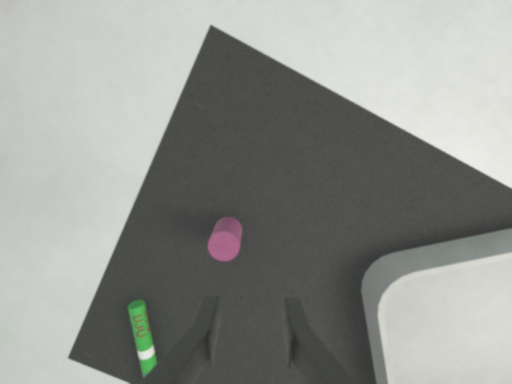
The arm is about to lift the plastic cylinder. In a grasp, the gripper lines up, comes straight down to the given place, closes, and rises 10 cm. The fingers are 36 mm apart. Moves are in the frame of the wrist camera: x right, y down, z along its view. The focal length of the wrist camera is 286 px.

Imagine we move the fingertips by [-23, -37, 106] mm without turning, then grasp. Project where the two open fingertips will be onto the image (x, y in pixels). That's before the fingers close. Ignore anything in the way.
[210, 224] and [248, 225]

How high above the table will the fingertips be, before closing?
15 mm

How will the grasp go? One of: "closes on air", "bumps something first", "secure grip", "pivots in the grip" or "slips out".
secure grip
